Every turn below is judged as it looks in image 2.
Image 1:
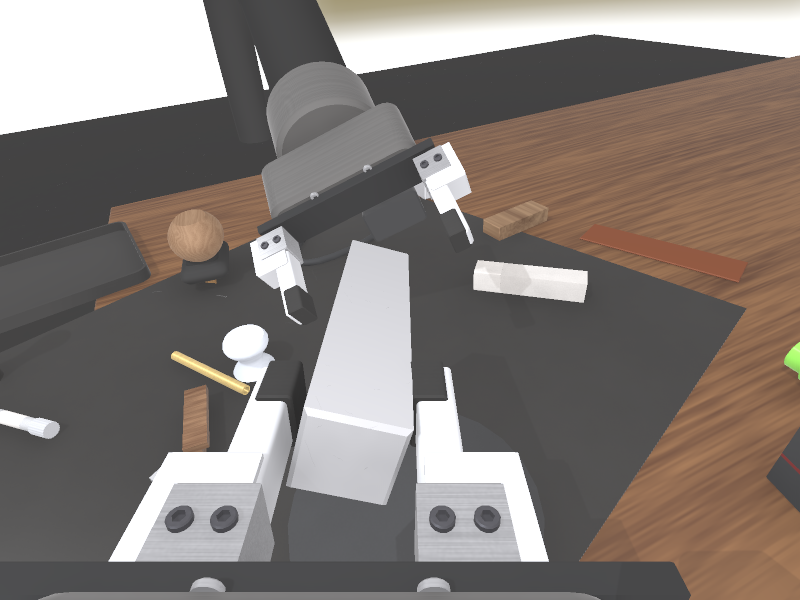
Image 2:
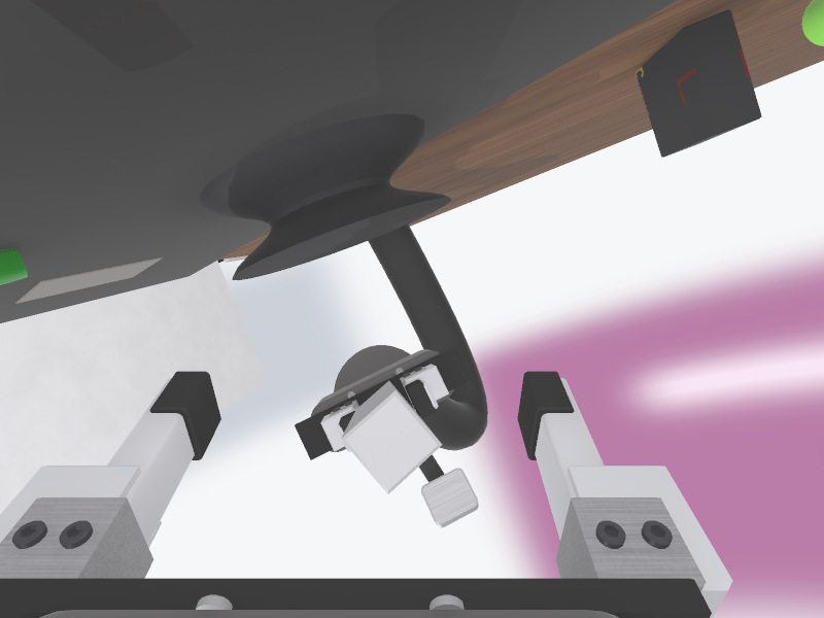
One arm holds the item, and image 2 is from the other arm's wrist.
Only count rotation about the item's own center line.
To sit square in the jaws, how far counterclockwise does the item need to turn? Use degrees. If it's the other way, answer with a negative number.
-15

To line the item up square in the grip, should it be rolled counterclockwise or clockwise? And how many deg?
15° clockwise
